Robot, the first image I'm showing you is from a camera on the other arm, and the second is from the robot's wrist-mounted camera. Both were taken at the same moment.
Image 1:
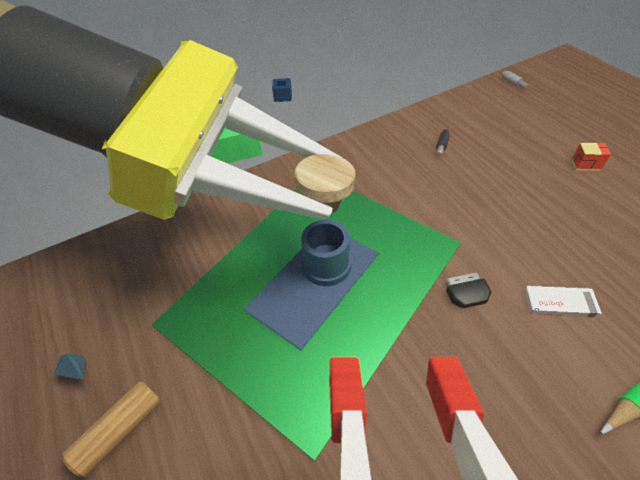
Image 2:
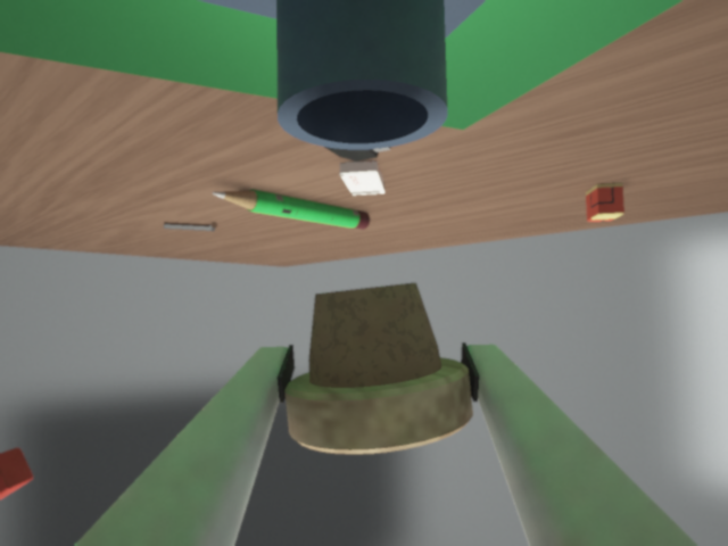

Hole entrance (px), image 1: (325, 237)
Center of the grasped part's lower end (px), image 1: (323, 204)
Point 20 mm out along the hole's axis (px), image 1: (324, 220)
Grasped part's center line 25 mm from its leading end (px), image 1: (325, 175)
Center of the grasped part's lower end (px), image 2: (365, 288)
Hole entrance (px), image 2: (362, 120)
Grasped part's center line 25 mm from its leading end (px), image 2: (379, 406)
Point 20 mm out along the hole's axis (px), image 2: (364, 212)
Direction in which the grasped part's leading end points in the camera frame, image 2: [-0.11, -0.99, 0.01]
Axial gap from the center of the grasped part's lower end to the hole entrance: 36.0 mm
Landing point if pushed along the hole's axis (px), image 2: (362, 120)
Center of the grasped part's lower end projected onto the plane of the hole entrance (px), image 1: (325, 237)
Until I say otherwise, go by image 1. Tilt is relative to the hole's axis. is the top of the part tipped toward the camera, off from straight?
no
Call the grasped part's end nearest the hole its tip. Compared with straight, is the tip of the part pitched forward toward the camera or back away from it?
The tip is pitched forward toward the camera.
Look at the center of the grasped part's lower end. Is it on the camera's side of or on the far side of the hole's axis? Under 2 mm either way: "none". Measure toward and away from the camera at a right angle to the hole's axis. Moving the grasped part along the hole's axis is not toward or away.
none
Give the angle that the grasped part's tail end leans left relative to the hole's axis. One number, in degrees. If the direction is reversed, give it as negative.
-4
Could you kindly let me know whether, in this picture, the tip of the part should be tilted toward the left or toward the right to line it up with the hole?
The tip should be tilted toward the right.
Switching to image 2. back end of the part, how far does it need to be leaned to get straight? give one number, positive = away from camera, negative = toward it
-3°
